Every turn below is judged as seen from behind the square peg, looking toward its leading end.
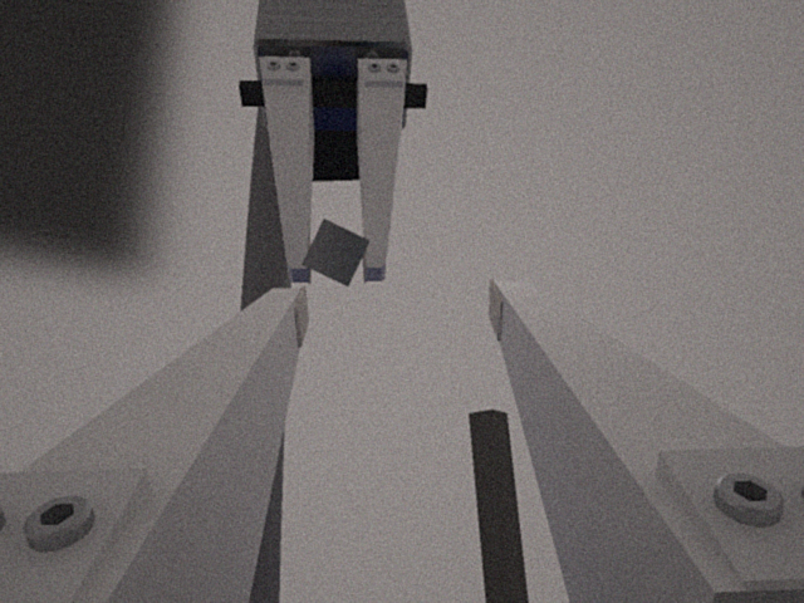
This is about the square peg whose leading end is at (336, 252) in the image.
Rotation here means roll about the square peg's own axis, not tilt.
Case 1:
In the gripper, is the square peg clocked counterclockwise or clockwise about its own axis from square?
counterclockwise
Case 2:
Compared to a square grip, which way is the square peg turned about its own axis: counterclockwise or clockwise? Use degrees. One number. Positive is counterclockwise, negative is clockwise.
27
